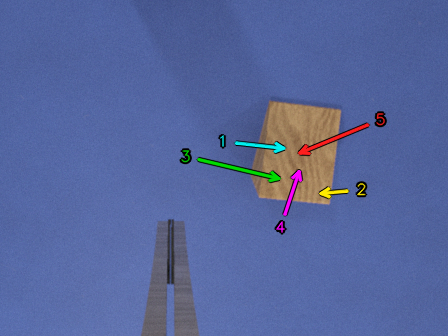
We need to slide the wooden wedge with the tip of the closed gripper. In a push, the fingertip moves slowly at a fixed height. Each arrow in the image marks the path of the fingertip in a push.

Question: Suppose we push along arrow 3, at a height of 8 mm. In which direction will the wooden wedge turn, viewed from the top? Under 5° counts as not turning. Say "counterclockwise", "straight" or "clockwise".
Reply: counterclockwise
